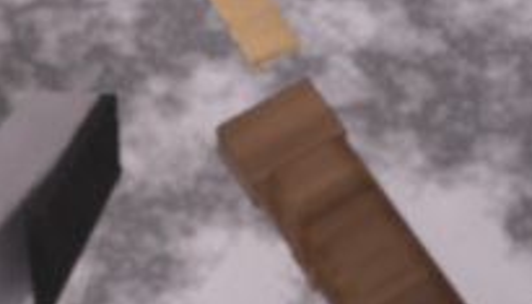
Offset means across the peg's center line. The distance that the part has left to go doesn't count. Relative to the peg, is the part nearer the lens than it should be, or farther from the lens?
Nearer
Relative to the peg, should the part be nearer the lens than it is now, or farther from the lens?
Farther
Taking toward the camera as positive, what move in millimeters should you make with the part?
-2 mm
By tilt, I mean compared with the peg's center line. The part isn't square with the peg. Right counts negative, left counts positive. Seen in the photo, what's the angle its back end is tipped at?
-4°
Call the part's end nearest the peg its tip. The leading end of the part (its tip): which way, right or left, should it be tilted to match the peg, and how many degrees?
Right, 4°
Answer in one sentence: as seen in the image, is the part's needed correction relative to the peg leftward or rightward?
Its needed correction is rightward.
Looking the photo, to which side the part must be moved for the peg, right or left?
Right
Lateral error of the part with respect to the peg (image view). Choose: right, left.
Left
